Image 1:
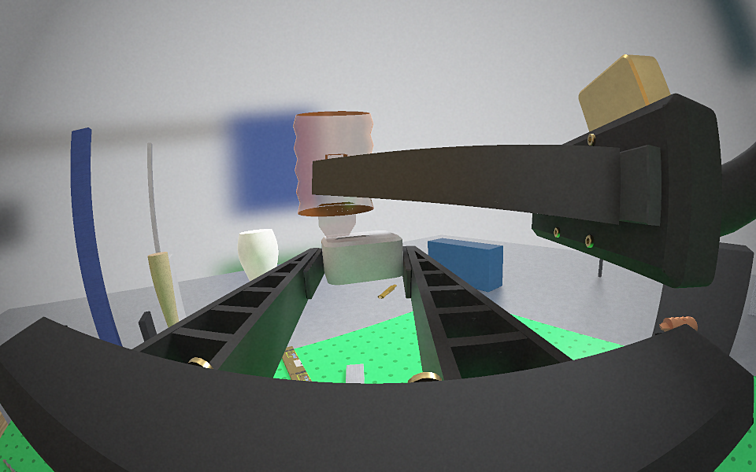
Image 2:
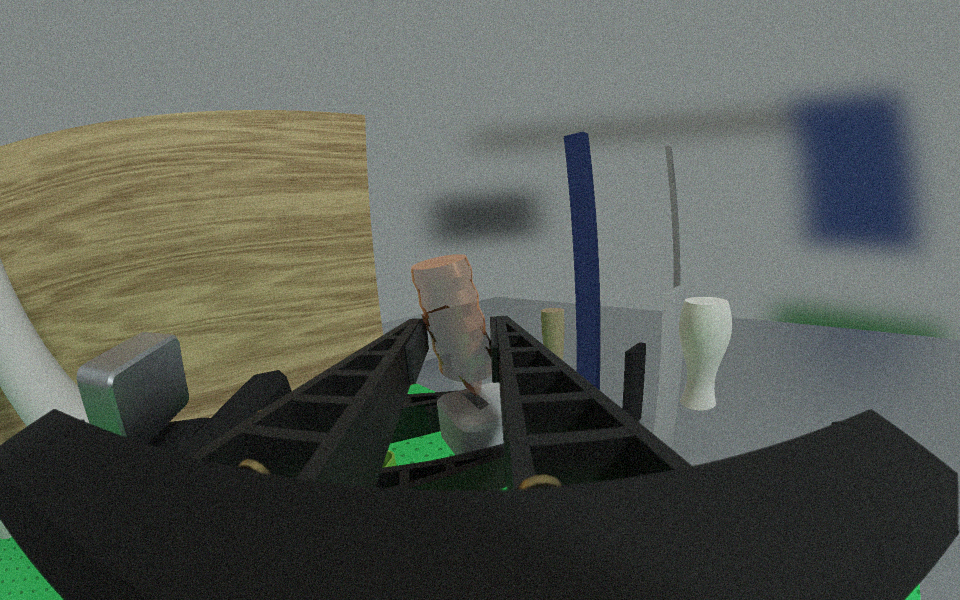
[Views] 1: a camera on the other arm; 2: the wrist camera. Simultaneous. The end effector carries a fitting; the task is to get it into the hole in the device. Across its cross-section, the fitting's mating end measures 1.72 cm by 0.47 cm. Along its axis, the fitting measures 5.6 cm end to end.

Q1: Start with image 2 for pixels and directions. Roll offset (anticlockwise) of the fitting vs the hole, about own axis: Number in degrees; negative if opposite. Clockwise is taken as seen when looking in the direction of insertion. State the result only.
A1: +1

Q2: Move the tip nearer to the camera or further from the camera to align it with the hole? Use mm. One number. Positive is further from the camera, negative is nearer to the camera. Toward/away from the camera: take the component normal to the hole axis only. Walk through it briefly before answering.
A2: Image 2: tip at [473, 390], hole at [476, 399]
Image 1: tip at [337, 235], hole at [353, 237]
Let g be the gap along the axis, d the offset away from image 2's camera, and s the offset to the right in image 2
s ≈ -0.7 mm
In image 2 it looks 4.1 mm out along the axis: 0.9 g + 0.43 d = 4.1
In image 1 it looks -7.3 mm across the axis (right is positive): -0.97 d + 0.23 s = -7.3
Solving: g = 1.0 mm, d = 7.4 mm
Final answer: -7.4

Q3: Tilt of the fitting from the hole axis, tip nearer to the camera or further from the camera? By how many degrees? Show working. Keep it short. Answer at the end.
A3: If it were straight, the fitting would be seen about 66° from end-on
It's seen about 62° from end-on
Its rear end leans 66 - 62 = 4° nearer to the camera, so its tip points further from the camera
Final answer: Further, 4°

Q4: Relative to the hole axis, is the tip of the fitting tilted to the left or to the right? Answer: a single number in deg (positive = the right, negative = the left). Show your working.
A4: Tip at [473, 390]
50 mm back along its center line: [441, 276]
If it were straight, that would be at [463, 271]
The difference has a component of 22.3 px to the left
At about 2.61 px/mm, that's 22.3 / 2.61 = 8.5 mm
Its rear end leans asin(8.5 / 50) = 10° that way, so its tip points to the right
Final answer: +10
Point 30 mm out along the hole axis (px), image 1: [348, 172]
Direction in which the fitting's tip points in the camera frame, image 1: [0.01, 0.95, 0.32]
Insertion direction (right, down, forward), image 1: [0.06, 0.99, 0.15]
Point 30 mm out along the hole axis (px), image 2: [470, 328]
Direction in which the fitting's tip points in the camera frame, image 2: [0.24, 0.94, 0.26]
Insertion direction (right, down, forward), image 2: [0.08, 0.98, 0.18]
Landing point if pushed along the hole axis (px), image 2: [474, 392]
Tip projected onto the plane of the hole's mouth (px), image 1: [337, 237]

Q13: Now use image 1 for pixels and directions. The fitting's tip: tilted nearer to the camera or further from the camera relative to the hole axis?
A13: Further

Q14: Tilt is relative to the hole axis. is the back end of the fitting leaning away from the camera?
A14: no

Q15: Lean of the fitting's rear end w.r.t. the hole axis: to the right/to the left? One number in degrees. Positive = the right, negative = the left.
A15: +2

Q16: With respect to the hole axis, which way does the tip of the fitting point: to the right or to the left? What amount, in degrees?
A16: Left, 2°
